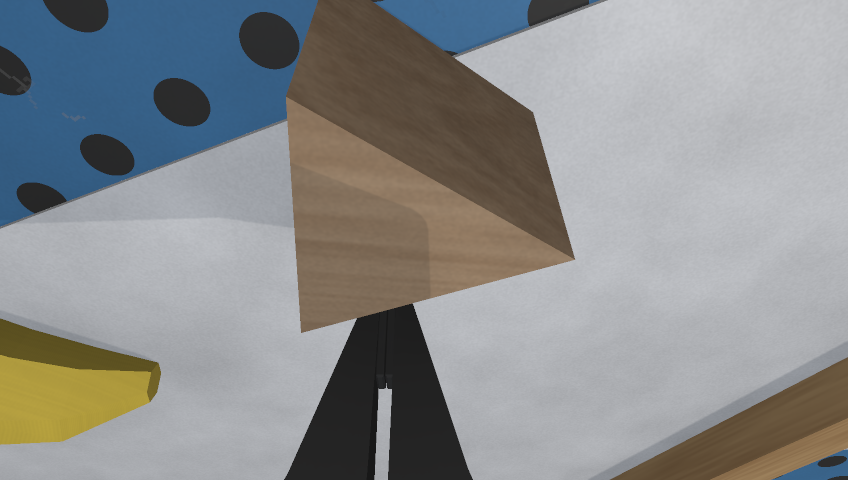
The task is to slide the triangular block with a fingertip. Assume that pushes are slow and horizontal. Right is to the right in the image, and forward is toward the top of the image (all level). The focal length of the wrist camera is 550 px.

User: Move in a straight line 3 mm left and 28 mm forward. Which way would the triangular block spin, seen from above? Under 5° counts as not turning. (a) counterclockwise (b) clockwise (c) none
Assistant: b

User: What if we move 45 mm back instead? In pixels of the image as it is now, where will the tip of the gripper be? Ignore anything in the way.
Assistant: [396, 410]
